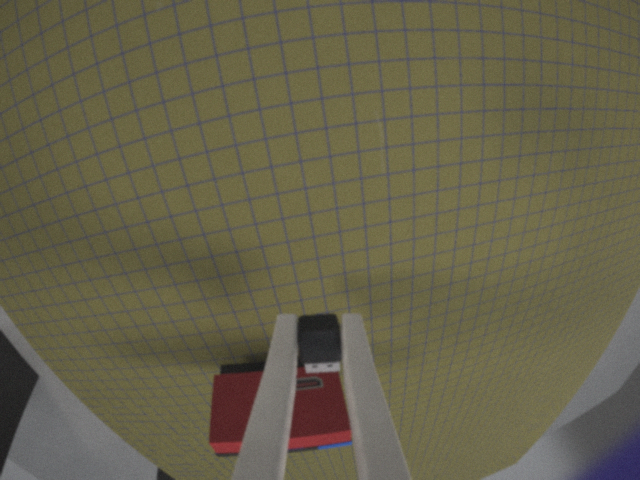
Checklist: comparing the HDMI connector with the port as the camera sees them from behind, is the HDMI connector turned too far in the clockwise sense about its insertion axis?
Yes
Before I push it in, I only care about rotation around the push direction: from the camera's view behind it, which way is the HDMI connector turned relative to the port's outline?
Clockwise
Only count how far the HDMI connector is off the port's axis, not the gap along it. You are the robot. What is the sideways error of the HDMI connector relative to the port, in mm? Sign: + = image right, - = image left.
+8.4 mm
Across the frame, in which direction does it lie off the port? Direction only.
right
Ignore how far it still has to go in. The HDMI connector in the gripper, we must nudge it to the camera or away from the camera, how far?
Away from the camera, 9.3 mm.
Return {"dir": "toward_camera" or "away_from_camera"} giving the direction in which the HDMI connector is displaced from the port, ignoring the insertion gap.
{"dir": "toward_camera"}
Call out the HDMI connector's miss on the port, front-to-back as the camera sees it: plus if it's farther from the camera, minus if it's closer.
-9.3 mm
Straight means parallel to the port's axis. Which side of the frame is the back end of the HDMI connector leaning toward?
Left
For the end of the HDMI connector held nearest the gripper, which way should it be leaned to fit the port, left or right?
right
